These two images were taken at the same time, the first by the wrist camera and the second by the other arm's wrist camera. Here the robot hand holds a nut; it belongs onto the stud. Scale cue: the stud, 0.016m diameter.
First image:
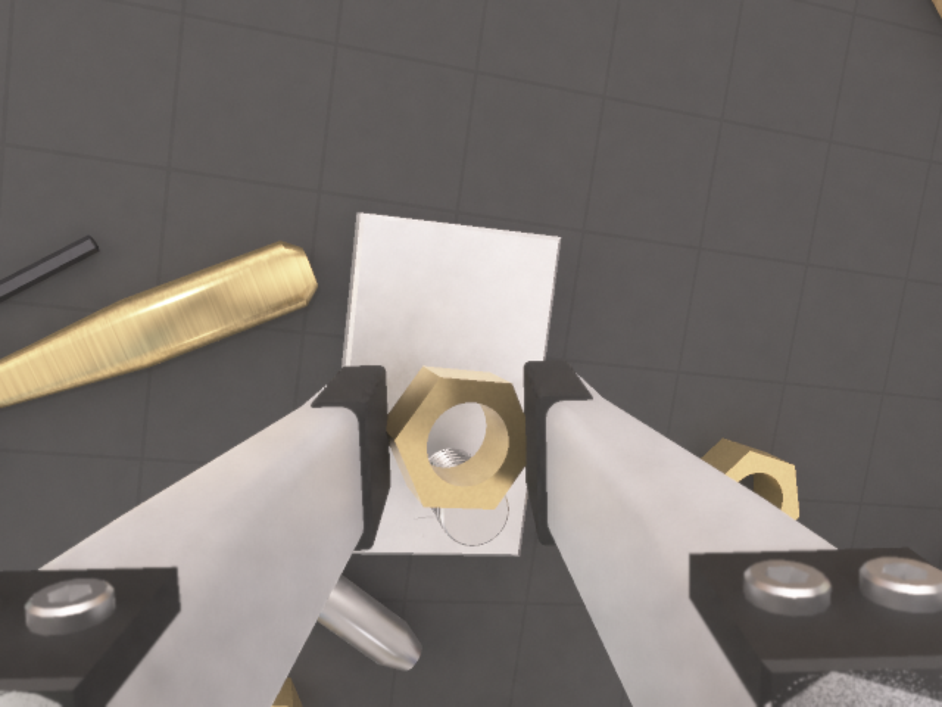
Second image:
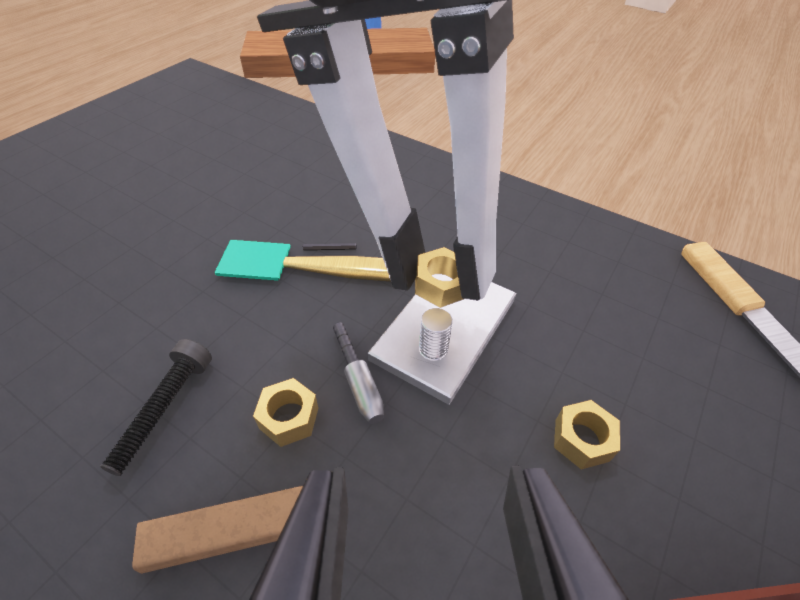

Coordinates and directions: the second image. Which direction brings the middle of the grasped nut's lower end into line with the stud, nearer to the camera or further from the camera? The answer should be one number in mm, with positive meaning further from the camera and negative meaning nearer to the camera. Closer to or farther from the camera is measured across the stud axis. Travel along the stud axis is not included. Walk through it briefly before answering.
The second image: leading end at (440, 286), stud at (436, 319)
The first image: leading end at (448, 428), stud at (475, 513)
Let g be the gap along the axis, d the offset away from the second image's camera, and s the offset to the right in the second image
s ≈ -0.4 mm
In the second image it looks 17.1 mm out along the axis: 0.62 g + 0.78 d = 17.1
In the first image it looks -17.3 mm out along the axis: 0.42 g - 0.86 d + 0.28 s = -17.3
Solving: g = 1.5 mm, d = 20.7 mm
Answer: -20.7
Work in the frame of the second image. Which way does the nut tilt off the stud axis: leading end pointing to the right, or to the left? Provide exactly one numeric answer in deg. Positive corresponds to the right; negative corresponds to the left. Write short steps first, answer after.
Leading end at (440, 286)
10 mm back along its center line: (443, 273)
If it were straight, that would be at (441, 272)
The difference has a component of 1.2 px to the right
At about 2.01 px/mm, that's 1.2 / 2.01 = 0.6 mm
Its rear end leans asin(0.6 / 10) = 3° that way, so its leading end points to the left
Answer: -3
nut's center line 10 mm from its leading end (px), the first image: (462, 440)
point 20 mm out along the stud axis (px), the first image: (502, 548)
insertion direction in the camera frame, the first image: [-0.25, -0.15, 0.96]
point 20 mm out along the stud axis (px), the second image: (440, 292)
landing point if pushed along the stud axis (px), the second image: (440, 288)
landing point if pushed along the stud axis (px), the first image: (447, 427)
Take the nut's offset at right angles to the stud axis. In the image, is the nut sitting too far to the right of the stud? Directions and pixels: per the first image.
No
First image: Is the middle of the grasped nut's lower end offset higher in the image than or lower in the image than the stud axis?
higher
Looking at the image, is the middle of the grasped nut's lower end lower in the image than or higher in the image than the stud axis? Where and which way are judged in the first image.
higher
